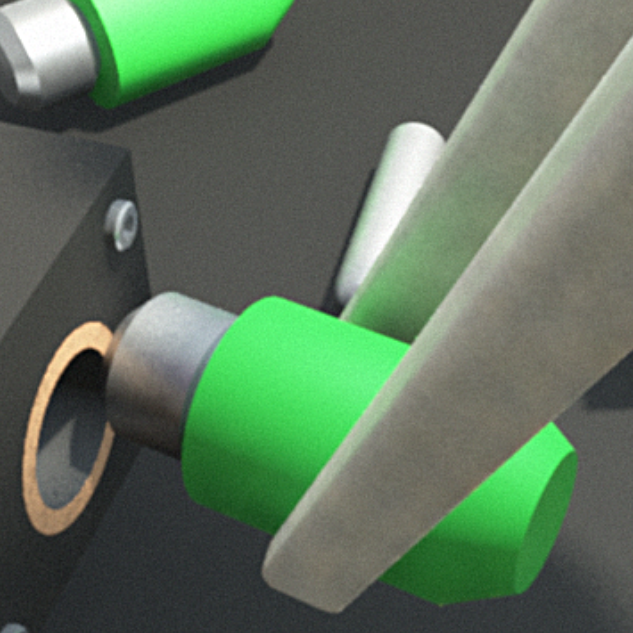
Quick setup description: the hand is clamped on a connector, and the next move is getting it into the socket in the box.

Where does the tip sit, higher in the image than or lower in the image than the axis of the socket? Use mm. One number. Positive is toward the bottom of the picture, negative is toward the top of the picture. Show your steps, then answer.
Tip at [130, 358], socket at [74, 428]
Gap along the axis ≈ 1.2 mm
Pushed straight in, it lands at [120, 355]
Its miss has a component of 81.7 px toward the top of the picture
Scale that way ≈ 9.5 px/mm
Offset = 81.7 / 9.5 = 8.6 mm
So: -8.6

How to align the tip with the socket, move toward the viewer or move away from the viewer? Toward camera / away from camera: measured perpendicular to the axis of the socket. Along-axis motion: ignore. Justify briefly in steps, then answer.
Tip at [130, 358], socket at [74, 428]
Gap along the axis ≈ 1.2 mm
Pushed straight in, it lands at [120, 355]
Its miss has a component of 28.2 px away from the viewer
Scale that way ≈ 3.58 px/mm
Offset = 28.2 / 3.58 = 7.9 mm
So: Toward

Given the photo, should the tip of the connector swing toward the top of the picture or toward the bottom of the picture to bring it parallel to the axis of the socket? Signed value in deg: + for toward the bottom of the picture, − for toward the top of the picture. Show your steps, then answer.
Tip at [130, 358]
30 mm back along its center line: [377, 455]
If it were straight, that would be at [397, 420]
The difference has a component of 39.5 px toward the bottom of the picture
At about 9.74 px/mm, that's 39.5 / 9.74 = 4.1 mm
Its tail end leans asin(4.1 / 30) = 8° that way, so its tip points toward the top of the picture
So: +8

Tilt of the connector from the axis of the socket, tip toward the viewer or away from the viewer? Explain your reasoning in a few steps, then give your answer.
If it were straight, the connector would be seen about 69° from end-on
It's seen about 62° from end-on
Its tail end leans 69 - 62 = 7° toward the viewer, so its tip points away from the viewer
So: Away

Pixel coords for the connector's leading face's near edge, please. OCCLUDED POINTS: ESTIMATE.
[106, 349]

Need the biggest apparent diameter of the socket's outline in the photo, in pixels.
167 px

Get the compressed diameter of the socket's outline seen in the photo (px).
65 px

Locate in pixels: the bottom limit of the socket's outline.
[54, 510]

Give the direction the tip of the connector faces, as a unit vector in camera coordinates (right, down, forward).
[-0.88, -0.35, 0.31]
